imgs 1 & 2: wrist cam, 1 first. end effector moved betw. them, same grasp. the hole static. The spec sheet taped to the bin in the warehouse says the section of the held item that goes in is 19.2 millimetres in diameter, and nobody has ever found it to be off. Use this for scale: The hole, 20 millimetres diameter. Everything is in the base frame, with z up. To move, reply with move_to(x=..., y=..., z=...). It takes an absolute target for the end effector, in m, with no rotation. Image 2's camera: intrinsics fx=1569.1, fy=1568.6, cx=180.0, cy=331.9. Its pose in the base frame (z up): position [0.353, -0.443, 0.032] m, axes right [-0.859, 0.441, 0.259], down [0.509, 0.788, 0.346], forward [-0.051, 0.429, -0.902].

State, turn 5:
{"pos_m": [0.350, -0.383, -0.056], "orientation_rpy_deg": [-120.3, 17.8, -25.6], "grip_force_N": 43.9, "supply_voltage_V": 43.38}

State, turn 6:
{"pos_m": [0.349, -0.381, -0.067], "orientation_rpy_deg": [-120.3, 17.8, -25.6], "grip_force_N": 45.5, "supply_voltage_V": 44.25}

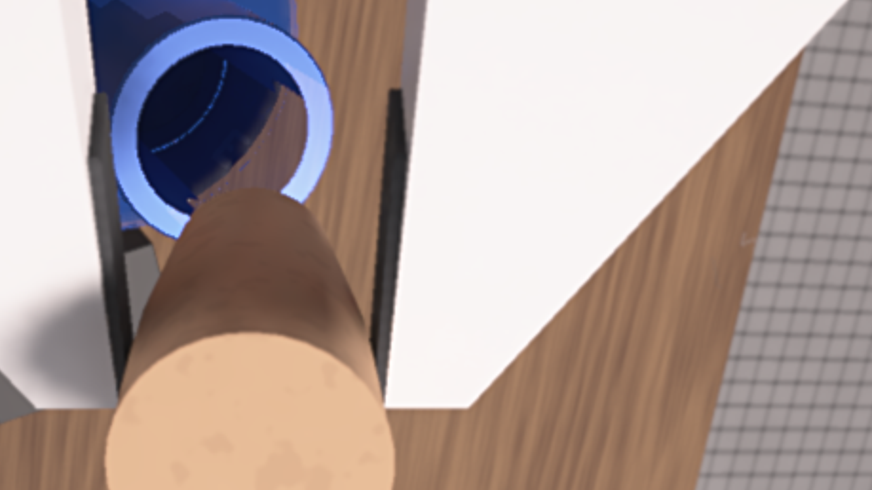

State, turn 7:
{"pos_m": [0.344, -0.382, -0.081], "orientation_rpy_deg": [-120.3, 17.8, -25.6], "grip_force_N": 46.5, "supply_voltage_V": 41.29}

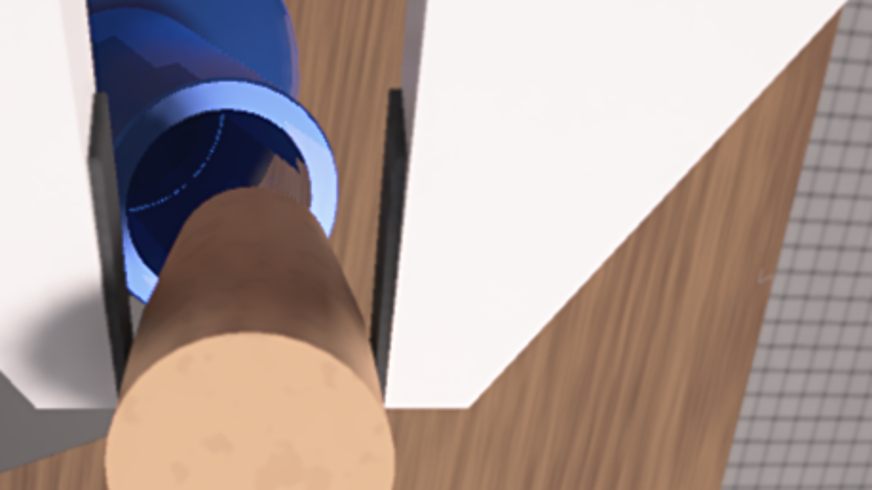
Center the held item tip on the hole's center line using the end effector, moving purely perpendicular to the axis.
move_to(x=0.342, y=-0.383, z=-0.081)
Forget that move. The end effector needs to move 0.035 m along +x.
move_to(x=0.379, y=-0.382, z=-0.081)
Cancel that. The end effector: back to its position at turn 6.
move_to(x=0.349, y=-0.381, z=-0.067)
